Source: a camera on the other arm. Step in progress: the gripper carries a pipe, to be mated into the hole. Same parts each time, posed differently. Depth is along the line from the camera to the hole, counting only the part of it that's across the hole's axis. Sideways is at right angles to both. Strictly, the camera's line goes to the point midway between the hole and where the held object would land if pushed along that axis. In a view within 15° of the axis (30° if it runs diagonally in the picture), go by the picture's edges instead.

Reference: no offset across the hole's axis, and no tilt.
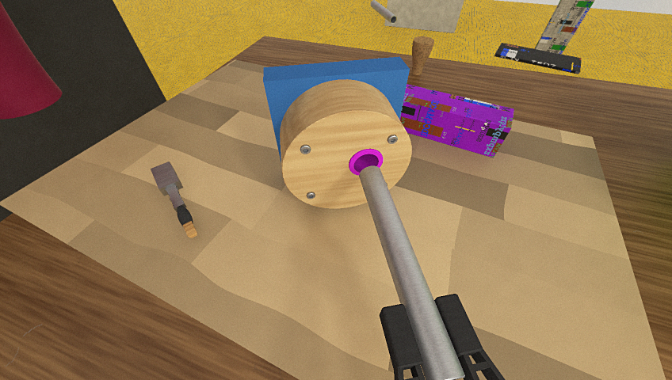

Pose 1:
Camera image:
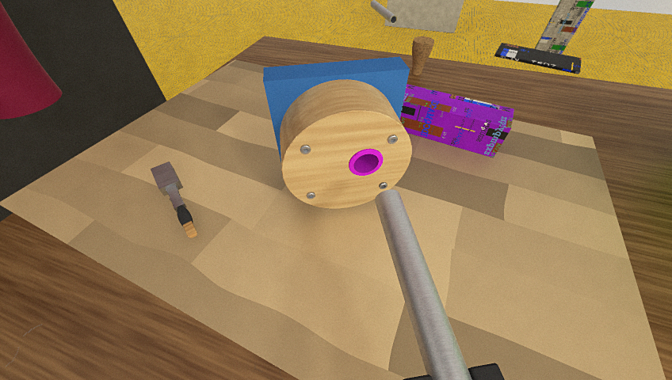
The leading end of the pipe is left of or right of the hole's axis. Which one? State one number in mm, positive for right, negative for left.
4
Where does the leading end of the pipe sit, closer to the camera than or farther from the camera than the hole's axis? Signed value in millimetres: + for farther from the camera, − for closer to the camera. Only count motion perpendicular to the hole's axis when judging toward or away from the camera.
-4
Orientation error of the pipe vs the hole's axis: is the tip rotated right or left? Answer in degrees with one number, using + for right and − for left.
2
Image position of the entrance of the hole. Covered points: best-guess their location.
(366, 163)
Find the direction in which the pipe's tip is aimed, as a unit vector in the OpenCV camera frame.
[-0.14, -0.75, 0.65]

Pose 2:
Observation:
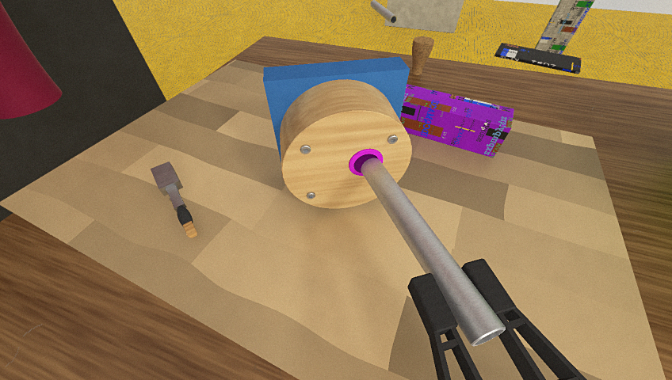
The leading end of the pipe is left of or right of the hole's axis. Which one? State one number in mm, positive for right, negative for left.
2
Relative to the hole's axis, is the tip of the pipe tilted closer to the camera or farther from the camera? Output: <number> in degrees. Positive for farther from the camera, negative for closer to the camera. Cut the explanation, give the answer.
3
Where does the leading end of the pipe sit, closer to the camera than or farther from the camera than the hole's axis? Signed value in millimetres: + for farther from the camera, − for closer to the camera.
2
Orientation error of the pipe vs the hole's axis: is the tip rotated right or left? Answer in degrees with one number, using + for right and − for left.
-10
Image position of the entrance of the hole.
(366, 163)
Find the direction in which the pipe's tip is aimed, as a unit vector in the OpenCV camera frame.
[-0.31, -0.64, 0.70]

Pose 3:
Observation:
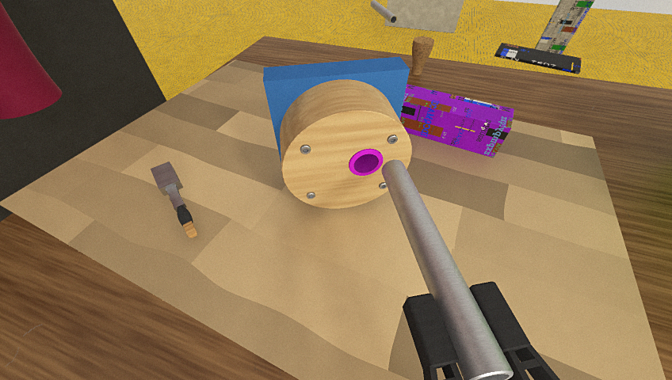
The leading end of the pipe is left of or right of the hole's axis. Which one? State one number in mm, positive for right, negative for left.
12
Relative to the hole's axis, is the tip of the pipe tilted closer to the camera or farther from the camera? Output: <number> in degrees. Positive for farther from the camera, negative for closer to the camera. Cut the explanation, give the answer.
9
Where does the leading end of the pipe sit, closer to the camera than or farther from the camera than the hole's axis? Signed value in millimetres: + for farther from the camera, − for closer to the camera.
0
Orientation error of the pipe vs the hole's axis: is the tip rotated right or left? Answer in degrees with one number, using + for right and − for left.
0
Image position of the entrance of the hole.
(366, 163)
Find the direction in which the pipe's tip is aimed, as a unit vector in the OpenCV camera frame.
[-0.10, -0.65, 0.76]

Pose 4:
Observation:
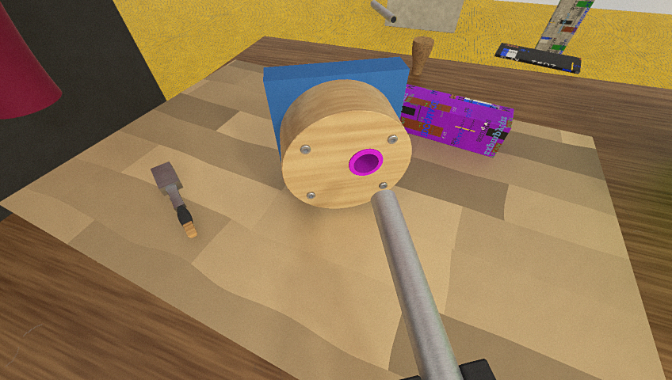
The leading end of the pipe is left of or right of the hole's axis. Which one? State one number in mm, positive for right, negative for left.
2
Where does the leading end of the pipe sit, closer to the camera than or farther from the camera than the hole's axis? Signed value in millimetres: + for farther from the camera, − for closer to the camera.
-4
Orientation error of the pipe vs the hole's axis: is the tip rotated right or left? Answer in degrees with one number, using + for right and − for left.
2
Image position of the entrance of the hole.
(366, 163)
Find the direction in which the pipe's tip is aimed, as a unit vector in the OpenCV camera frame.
[-0.13, -0.75, 0.65]

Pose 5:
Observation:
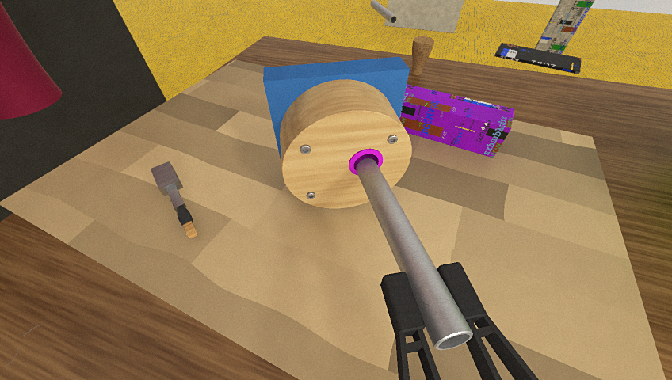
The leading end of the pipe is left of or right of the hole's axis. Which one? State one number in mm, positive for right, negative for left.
-1
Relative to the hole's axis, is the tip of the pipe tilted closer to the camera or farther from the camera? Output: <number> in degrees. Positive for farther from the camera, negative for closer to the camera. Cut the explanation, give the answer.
8
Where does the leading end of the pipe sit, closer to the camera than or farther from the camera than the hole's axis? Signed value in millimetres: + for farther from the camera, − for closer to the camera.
2
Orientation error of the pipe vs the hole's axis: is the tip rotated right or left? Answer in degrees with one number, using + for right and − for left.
-4
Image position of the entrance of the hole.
(366, 163)
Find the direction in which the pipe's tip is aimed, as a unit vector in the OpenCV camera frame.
[-0.19, -0.62, 0.76]

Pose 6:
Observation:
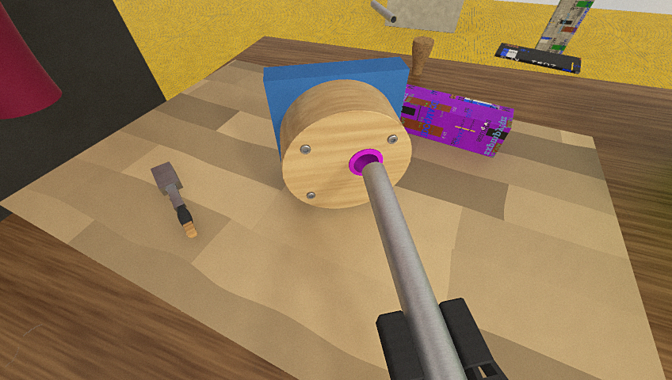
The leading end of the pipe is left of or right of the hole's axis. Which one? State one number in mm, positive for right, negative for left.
2
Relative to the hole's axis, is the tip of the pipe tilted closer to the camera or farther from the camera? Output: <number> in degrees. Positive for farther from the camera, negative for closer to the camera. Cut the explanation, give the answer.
2
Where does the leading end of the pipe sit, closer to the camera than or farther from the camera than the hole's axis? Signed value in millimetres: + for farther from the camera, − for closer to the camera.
-6
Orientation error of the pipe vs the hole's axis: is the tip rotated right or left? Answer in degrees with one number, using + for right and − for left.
2
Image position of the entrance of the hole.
(366, 163)
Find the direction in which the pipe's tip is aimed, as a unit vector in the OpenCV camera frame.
[-0.13, -0.73, 0.67]

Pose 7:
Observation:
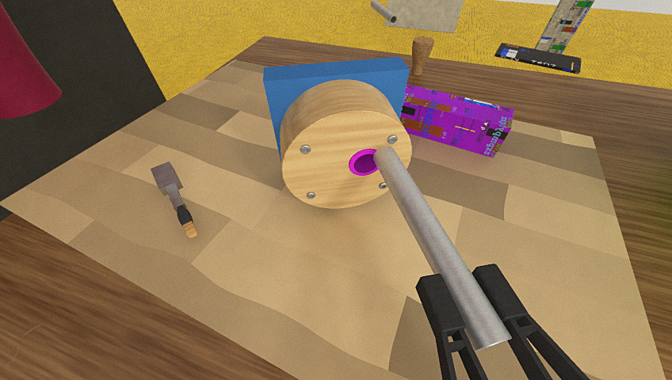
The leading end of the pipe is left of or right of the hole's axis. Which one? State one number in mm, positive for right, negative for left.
10
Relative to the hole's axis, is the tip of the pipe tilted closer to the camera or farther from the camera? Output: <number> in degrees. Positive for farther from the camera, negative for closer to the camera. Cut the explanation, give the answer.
-3
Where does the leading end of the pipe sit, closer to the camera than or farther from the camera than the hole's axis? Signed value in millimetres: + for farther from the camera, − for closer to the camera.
-4
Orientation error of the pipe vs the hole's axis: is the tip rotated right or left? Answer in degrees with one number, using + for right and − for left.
-5
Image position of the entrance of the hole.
(366, 163)
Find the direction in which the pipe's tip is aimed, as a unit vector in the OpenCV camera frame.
[-0.27, -0.74, 0.62]
